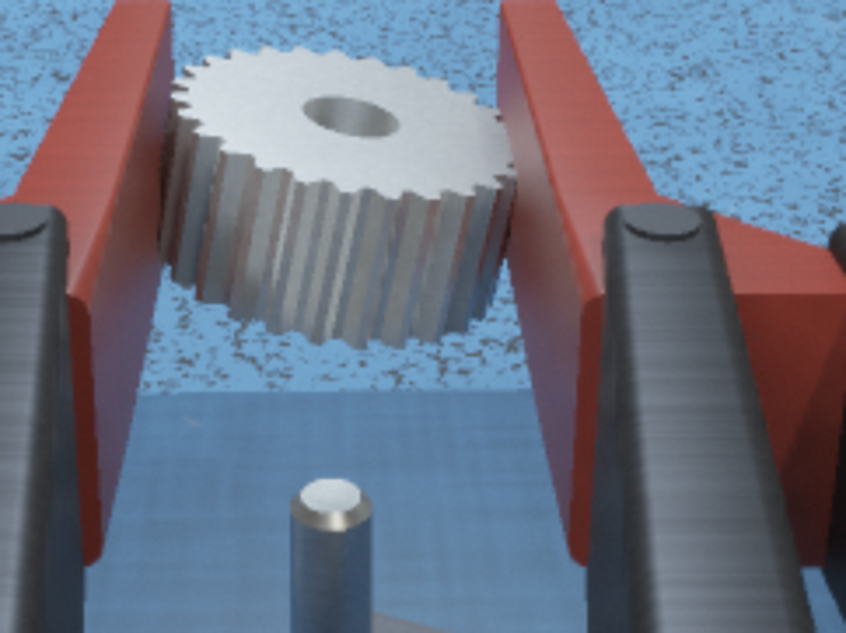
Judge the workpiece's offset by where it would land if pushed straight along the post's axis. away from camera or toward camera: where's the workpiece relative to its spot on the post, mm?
away from camera, 3.7 mm

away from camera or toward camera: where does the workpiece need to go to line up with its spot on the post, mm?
toward camera, 3.7 mm

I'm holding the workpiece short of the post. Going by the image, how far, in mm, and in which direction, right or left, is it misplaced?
0.7 mm, left

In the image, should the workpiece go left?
No

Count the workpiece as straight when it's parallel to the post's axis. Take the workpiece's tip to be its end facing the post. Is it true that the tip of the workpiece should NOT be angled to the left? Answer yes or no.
yes

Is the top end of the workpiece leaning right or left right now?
Right

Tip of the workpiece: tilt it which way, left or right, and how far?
11° to the right
